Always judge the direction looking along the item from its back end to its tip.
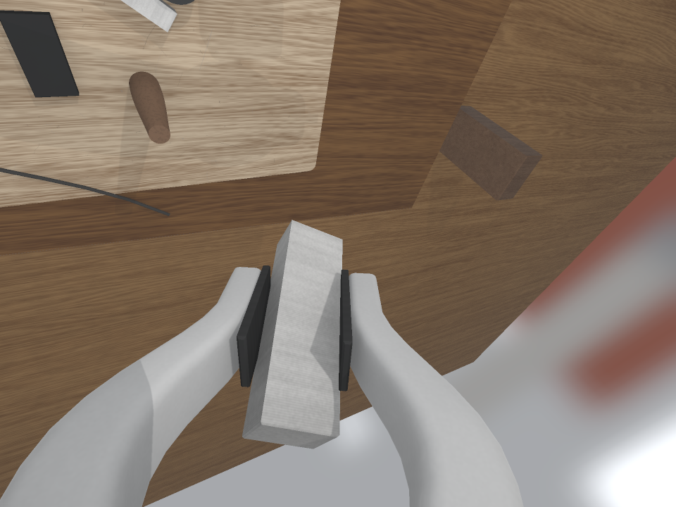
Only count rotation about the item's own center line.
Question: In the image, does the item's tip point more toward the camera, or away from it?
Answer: away
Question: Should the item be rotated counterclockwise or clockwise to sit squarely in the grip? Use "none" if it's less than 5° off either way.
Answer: counterclockwise
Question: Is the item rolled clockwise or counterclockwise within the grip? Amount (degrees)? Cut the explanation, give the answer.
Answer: 25° clockwise
